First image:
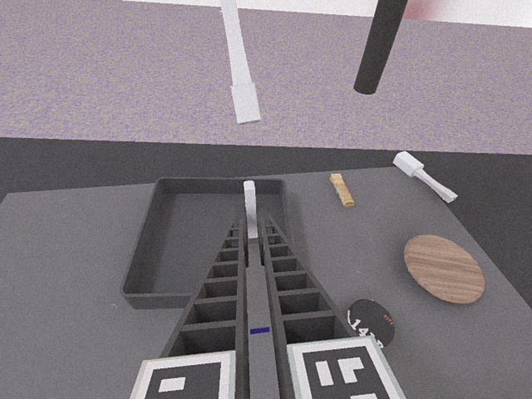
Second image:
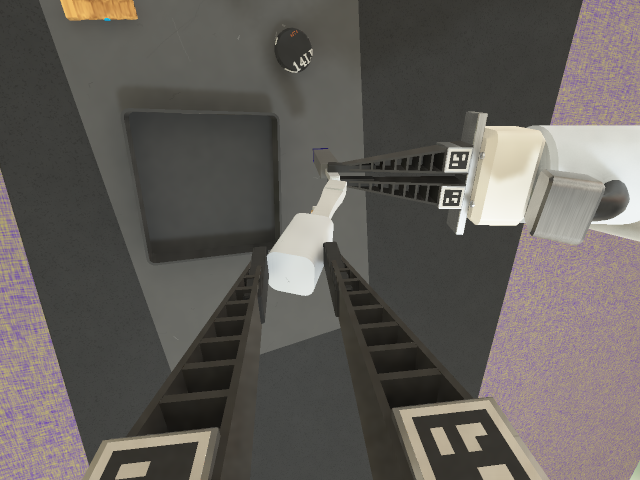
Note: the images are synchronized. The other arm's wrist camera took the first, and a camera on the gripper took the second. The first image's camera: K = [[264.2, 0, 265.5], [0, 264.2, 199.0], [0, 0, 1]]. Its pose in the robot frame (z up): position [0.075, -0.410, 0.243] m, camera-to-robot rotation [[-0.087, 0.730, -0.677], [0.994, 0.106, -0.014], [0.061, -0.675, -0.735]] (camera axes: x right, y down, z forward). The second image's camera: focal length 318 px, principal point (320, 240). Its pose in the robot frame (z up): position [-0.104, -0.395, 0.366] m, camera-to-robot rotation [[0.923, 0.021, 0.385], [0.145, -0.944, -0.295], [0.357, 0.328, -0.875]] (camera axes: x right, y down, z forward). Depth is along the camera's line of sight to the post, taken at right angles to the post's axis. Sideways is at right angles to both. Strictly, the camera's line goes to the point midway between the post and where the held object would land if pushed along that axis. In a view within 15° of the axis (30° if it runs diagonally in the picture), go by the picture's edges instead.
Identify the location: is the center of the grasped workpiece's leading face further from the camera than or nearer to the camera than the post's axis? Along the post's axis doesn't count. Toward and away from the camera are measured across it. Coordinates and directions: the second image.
nearer
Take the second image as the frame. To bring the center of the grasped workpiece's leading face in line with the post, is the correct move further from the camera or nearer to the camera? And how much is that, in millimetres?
further, 3.0 mm
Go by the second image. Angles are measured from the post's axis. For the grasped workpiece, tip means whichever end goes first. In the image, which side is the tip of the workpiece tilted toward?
Right
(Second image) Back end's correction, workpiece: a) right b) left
a
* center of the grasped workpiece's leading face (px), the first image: (250, 122)
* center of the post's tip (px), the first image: (249, 183)
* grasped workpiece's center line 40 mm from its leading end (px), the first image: (229, 10)
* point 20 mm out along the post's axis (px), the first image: (246, 140)
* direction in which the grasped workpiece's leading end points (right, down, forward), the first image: [0.17, 0.96, 0.23]
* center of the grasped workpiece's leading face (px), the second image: (337, 186)
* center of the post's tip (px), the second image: (335, 179)
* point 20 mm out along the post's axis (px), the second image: (339, 187)
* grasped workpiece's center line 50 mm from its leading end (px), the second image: (317, 223)
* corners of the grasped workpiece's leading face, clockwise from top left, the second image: (328, 178), (347, 181), (345, 194), (328, 192)
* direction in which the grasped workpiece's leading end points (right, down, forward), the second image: [0.24, -0.50, 0.83]
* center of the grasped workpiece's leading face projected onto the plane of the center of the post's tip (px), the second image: (331, 177)
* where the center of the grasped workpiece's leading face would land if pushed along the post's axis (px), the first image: (253, 180)
